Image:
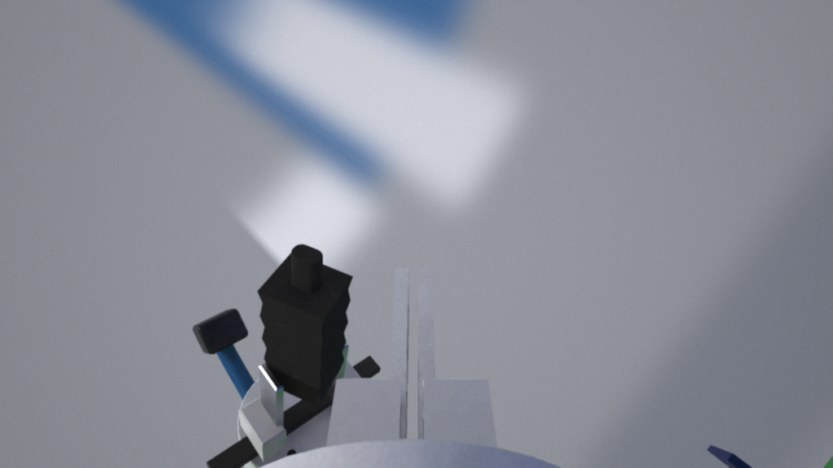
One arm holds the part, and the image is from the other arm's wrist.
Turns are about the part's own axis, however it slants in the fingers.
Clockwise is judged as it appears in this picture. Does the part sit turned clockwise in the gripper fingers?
No
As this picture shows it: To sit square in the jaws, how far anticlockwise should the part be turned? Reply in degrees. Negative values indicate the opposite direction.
-26.8
